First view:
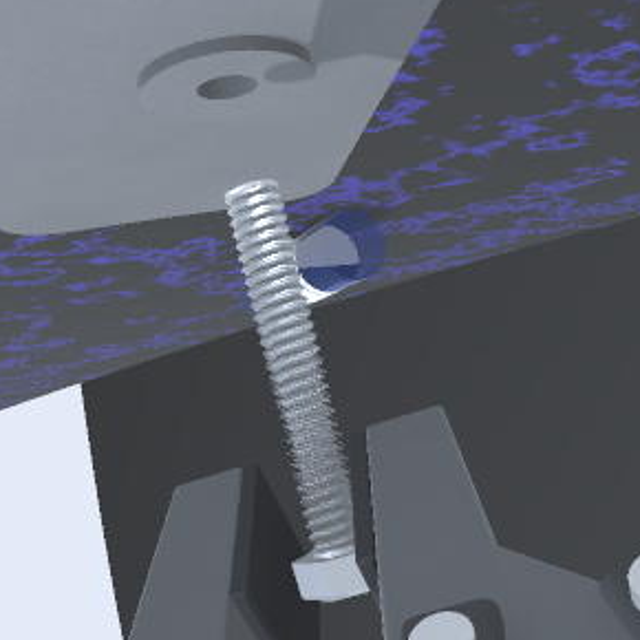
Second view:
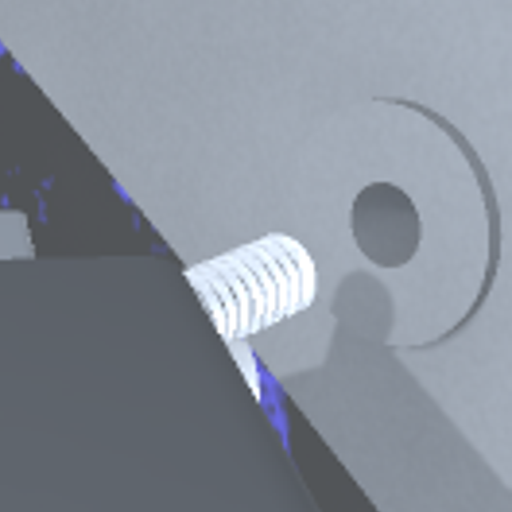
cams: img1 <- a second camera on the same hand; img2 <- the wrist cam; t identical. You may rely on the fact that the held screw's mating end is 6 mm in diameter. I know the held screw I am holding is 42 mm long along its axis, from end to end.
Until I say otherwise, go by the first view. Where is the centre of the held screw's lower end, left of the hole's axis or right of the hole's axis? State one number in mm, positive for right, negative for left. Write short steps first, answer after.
Tip at (250, 188), hole at (227, 87)
Gap along the axis ≈ 11.9 mm
Pushed straight in, it lands at (236, 84)
Its miss has a component of 9.9 px right
Scale that way ≈ 9.41 px/mm
Offset = 9.9 / 9.41 = 1.1 mm
Answer: +1.1
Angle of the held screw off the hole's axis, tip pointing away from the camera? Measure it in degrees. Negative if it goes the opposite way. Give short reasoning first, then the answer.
If it were straight, the held screw would be seen about 75° from end-on
It's seen about 73° from end-on
Its rear end leans 75 - 73 = 2° towards the camera, so its tip points away from the camera
Answer: +2
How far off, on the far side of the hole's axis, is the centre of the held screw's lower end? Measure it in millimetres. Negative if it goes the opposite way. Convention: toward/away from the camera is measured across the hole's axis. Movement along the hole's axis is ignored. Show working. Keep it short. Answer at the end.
The first view: tip at (250, 188), hole at (227, 87)
The second view: tip at (287, 272), hole at (385, 225)
Let g be the gap along the axis, d the offset away from the first view's camera, and s the offset to the right in the first view
s ≈ 1.0 mm
In the first view it looks 10.8 mm out along the axis: 0.93 g + 0.38 d = 10.8
In the second view it looks 1.1 mm across the axis (down is positive): -0.82 d + 0.58 s = 1.1
Solving: g = 11.9 mm, d = -0.6 mm
Answer: -0.6
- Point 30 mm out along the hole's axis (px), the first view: (265, 362)
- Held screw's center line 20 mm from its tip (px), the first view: (297, 374)
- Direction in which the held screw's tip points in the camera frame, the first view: [-0.24, -0.97, -0.03]
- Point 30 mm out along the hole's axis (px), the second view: (104, 311)
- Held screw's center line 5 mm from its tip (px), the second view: (240, 292)
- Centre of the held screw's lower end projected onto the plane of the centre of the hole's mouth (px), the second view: (384, 240)
